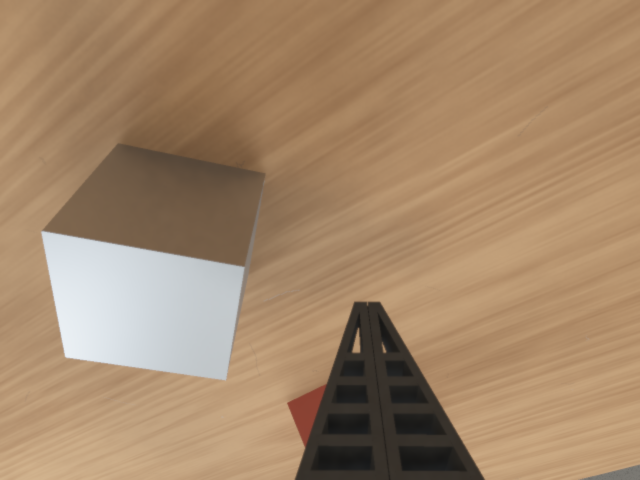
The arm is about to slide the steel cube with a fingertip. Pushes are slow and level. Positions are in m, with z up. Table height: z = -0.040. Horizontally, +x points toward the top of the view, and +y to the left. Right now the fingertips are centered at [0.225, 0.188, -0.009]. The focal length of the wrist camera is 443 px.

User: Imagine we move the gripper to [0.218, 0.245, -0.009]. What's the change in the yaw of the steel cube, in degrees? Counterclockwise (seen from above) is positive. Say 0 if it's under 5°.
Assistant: -38

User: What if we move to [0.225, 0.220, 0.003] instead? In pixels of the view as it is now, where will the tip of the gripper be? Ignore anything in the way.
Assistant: [239, 339]

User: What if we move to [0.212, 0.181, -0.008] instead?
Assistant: [387, 342]

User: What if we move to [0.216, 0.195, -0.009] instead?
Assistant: [339, 329]

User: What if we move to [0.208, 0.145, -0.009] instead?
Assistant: [511, 350]

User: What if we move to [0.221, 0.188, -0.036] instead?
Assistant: [360, 253]
